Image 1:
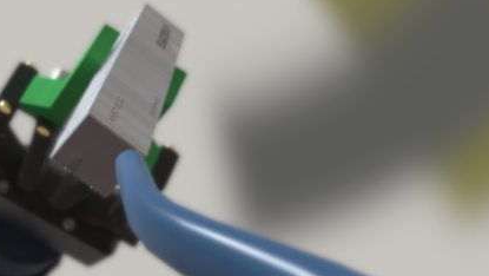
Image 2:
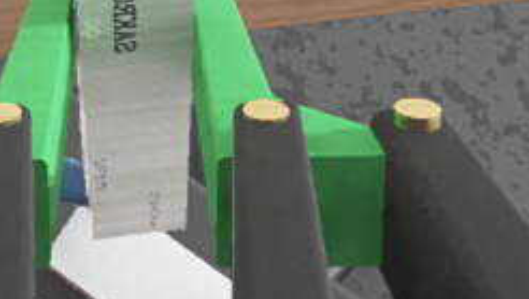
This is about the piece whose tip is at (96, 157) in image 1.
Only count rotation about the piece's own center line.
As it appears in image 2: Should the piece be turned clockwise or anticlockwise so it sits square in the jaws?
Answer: Clockwise
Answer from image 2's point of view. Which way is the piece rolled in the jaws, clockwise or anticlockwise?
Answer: Anticlockwise
